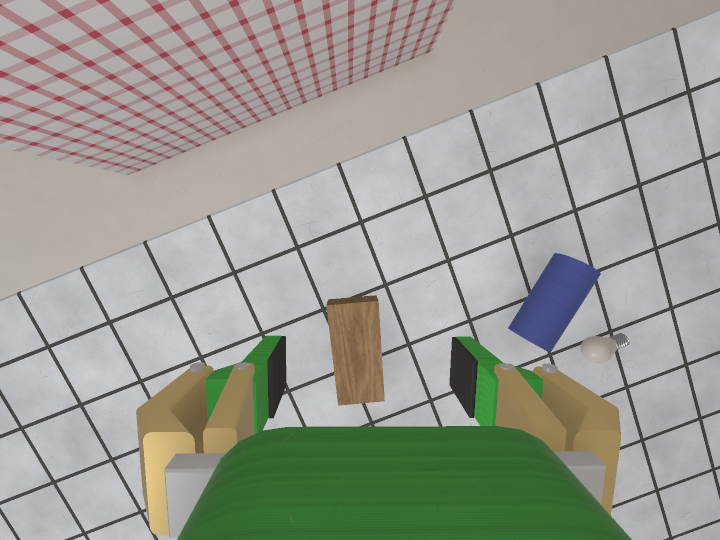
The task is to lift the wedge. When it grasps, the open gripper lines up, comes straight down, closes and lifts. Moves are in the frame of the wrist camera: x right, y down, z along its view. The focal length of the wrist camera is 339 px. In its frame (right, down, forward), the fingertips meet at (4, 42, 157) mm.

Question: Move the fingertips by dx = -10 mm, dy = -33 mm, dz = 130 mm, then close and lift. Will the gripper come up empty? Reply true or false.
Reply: true

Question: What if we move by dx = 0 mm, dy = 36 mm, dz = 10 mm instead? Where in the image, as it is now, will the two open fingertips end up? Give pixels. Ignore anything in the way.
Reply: (290, 427) and (445, 427)

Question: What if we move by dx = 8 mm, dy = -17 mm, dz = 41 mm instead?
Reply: (315, 311) and (445, 312)

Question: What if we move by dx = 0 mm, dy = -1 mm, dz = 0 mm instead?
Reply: (286, 358) and (450, 359)

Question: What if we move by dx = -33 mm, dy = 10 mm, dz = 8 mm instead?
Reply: (222, 375) and (379, 376)
